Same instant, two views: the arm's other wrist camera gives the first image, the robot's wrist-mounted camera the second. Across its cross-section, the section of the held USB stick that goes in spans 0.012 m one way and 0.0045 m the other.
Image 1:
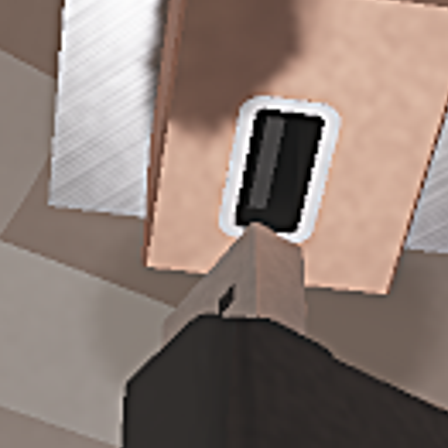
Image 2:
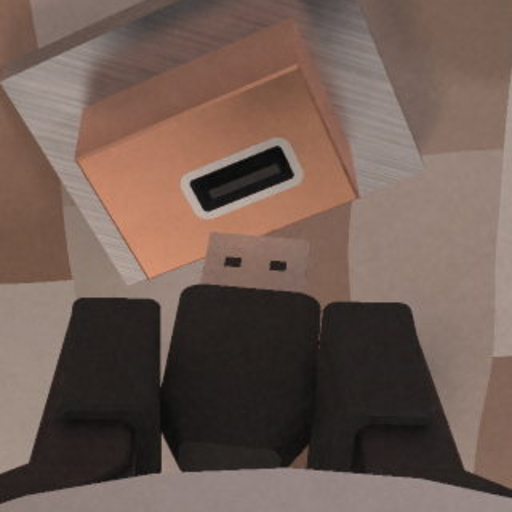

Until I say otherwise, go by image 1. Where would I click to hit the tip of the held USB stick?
(231, 285)
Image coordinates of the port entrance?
(277, 173)
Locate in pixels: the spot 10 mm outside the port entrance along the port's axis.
(277, 268)
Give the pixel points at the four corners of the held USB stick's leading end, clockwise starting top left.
(253, 218), (305, 247), (211, 348), (160, 322)
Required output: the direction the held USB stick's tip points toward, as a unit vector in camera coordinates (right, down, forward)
[-0.04, -0.72, 0.69]
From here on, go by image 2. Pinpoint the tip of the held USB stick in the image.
(258, 249)
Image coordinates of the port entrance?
(241, 179)
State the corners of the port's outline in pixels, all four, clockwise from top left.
(187, 181), (279, 144), (295, 177), (205, 213)
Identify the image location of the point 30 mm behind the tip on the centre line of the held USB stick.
(233, 426)
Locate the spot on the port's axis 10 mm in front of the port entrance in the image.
(243, 222)
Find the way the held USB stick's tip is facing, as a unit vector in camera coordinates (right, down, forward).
[0.13, -0.67, 0.73]
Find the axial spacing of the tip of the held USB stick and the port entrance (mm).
11.7 mm
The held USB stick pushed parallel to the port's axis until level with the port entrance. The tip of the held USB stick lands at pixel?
(255, 198)
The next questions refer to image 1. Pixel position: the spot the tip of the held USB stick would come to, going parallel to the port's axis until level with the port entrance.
(234, 172)
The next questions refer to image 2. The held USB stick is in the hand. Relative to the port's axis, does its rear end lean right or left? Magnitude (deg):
left, 7 deg
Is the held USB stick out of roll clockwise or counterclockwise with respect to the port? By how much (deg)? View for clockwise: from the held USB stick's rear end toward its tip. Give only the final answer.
clockwise, 26 deg
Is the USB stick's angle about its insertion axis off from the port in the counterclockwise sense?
No.
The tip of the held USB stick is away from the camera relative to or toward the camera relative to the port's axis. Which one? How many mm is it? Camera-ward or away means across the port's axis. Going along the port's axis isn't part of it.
away, 2.9 mm
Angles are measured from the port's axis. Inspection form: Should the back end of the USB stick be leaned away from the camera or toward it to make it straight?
The back end should be leaned 3° toward the camera.
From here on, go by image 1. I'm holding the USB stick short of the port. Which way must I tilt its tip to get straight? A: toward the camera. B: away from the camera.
A
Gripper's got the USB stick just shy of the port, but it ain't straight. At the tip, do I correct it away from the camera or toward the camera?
Toward
